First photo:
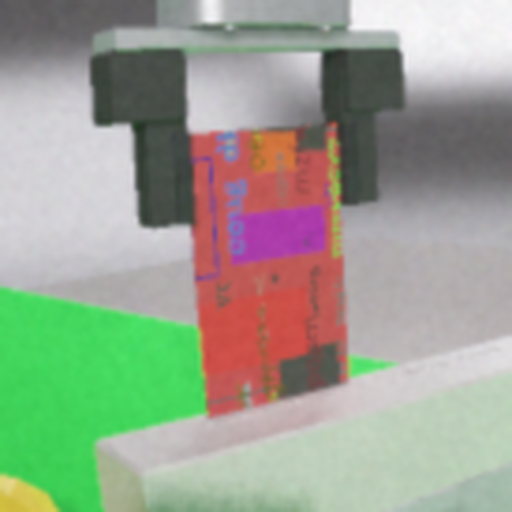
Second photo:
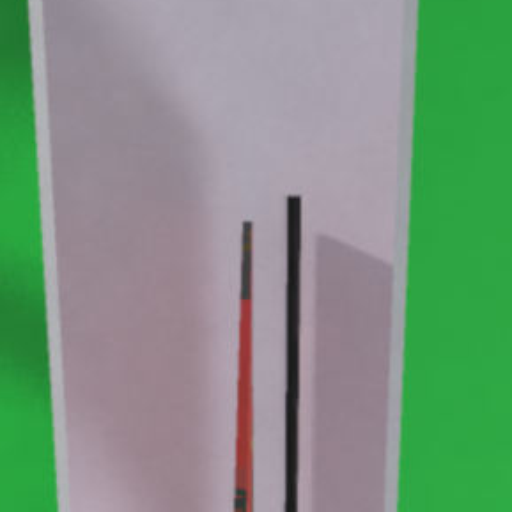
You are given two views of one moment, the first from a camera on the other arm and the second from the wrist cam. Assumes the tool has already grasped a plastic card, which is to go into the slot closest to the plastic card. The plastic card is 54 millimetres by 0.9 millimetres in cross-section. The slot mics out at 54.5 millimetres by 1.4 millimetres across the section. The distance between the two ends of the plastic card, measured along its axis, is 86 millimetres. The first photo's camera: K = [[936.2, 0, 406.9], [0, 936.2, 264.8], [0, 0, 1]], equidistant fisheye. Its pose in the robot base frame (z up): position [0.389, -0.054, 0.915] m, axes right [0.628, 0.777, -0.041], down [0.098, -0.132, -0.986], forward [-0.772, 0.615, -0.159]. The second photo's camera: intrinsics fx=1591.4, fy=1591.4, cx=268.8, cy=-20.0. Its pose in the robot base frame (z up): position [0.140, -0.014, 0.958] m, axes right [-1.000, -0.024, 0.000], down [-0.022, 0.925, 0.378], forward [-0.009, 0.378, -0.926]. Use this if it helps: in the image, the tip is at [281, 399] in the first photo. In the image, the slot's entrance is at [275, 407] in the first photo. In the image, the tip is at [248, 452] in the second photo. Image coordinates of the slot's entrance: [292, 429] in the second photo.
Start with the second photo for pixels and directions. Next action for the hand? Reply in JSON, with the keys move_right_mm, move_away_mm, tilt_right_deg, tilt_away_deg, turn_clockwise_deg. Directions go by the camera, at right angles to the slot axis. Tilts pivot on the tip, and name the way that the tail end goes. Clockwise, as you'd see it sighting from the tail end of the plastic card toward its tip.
{"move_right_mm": 4.4, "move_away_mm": -0.1, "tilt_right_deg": 0, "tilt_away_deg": 0, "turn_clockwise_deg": 0}
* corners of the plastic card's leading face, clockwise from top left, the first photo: [211, 417], [345, 383], [346, 383], [212, 417]
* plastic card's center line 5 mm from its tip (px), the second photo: [248, 485]
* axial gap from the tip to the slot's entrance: 3.5 mm
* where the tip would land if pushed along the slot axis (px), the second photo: [249, 430]
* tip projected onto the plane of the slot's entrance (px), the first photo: [282, 410]
